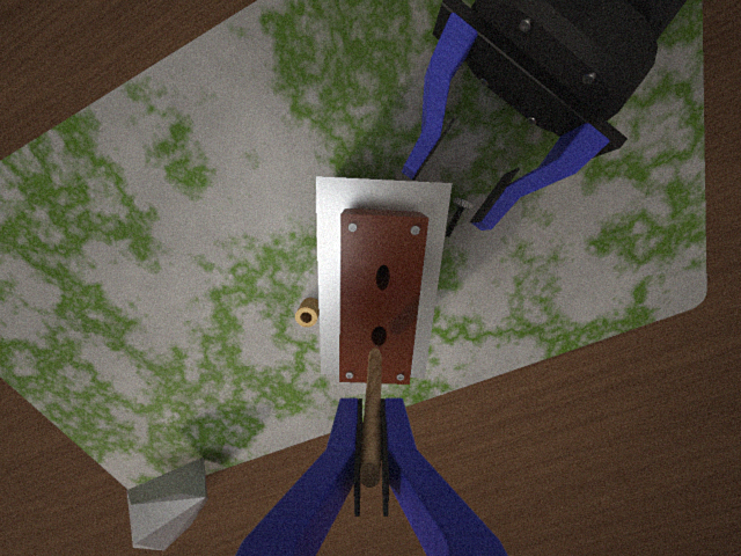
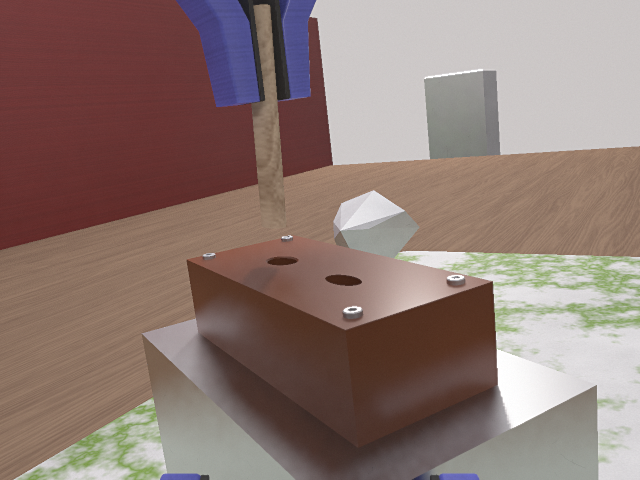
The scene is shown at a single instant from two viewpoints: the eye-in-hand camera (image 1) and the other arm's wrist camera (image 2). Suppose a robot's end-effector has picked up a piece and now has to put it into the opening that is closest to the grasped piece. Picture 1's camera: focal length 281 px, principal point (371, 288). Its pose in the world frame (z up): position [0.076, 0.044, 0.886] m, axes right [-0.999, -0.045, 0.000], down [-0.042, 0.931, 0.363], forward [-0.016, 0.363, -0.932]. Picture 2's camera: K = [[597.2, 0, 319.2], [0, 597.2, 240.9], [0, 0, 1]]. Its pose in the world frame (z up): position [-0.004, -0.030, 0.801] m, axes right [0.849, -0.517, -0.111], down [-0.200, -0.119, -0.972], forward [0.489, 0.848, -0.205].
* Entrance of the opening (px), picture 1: (379, 336)
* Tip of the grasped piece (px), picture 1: (375, 357)
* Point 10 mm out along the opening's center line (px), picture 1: (379, 347)
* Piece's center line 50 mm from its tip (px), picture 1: (371, 445)
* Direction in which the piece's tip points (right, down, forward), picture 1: [0.04, -0.33, 0.94]
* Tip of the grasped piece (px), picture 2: (274, 225)
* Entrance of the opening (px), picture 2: (281, 260)
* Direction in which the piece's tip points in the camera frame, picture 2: [0.06, 0.98, 0.21]
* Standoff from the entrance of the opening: 9 mm
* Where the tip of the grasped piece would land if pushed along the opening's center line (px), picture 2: (278, 256)
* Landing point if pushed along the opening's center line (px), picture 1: (374, 346)
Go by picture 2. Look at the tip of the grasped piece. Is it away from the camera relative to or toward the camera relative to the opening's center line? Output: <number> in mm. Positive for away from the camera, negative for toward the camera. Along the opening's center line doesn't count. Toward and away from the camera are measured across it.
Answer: 6
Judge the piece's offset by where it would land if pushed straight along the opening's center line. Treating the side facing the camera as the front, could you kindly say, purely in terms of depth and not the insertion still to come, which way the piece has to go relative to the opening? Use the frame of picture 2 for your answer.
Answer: Toward the front
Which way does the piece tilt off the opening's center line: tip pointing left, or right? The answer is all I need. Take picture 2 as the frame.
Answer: Left
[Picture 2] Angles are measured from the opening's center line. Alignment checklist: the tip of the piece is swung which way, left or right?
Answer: left
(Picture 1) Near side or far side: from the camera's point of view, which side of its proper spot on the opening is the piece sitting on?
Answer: Far side
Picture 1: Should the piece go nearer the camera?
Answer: Yes
